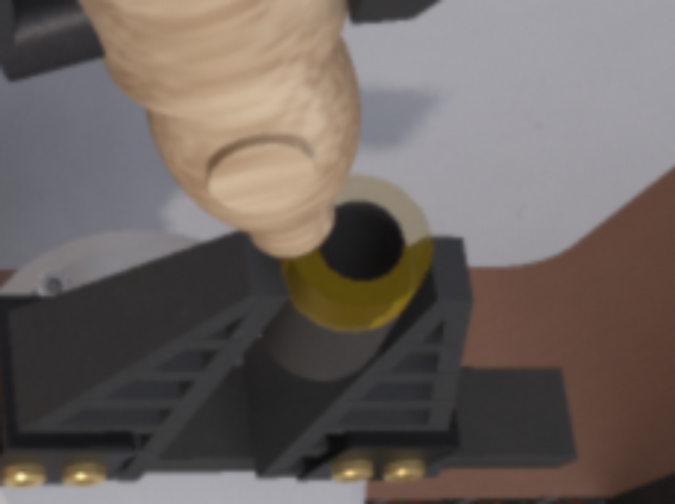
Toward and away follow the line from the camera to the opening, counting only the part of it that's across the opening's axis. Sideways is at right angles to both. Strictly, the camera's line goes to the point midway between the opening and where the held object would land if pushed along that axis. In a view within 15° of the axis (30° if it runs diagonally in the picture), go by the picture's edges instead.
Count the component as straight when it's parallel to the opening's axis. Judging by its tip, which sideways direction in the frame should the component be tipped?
Left
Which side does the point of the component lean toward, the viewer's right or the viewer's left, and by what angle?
The viewer's right, 21°
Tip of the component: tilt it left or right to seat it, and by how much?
Left by 21°
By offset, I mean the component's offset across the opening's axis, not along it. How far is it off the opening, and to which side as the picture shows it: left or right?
6.8 mm to the left
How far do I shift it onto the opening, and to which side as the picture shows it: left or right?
6.8 mm to the right
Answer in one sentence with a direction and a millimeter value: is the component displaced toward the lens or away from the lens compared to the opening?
It is displaced 8.3 mm toward the lens.
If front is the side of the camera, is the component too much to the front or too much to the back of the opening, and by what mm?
Too much to the front, 8.3 mm.
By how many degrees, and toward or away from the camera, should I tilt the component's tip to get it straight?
2 degrees, away from the camera.
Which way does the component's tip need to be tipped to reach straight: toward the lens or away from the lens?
Away from the lens, by 2°.
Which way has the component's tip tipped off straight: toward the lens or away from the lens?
Toward the lens, by 2°.
